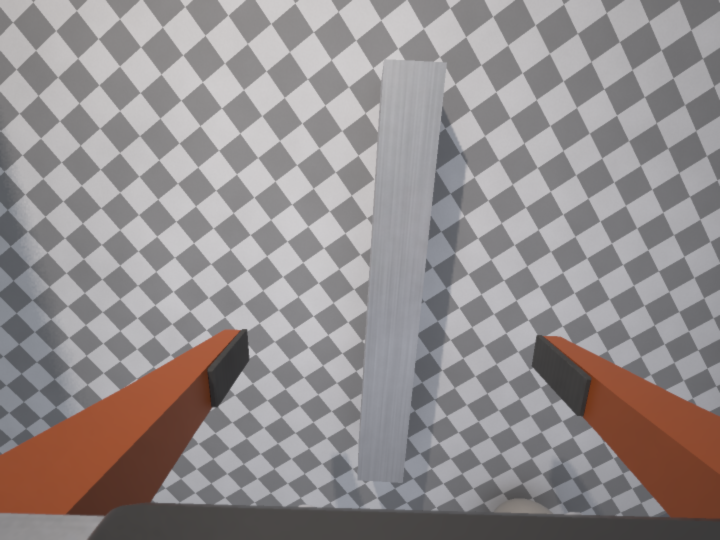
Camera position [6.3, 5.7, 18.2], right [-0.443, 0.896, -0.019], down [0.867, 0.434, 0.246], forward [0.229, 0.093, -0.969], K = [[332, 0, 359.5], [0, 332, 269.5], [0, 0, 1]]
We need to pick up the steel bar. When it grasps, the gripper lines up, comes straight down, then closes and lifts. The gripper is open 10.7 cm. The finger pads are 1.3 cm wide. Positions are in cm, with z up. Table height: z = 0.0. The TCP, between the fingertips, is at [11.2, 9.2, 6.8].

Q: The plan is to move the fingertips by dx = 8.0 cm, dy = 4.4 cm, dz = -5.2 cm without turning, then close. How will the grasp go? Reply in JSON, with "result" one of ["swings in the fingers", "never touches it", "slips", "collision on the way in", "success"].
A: {"result": "swings in the fingers"}

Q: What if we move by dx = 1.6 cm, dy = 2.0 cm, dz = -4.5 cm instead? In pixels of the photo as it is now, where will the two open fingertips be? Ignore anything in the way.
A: [302, 344] and [506, 349]

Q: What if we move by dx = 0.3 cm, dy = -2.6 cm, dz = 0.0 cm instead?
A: [182, 323] and [469, 329]

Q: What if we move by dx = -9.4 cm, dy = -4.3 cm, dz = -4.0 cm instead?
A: [269, 75] and [525, 78]

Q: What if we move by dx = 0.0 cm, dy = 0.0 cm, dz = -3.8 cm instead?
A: [275, 308] and [494, 312]

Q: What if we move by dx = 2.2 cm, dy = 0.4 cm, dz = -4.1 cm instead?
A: [268, 345] and [477, 350]

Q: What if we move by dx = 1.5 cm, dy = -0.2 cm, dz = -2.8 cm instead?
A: [253, 342] and [482, 346]

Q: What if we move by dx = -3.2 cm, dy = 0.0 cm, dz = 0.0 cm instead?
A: [282, 270] and [584, 276]
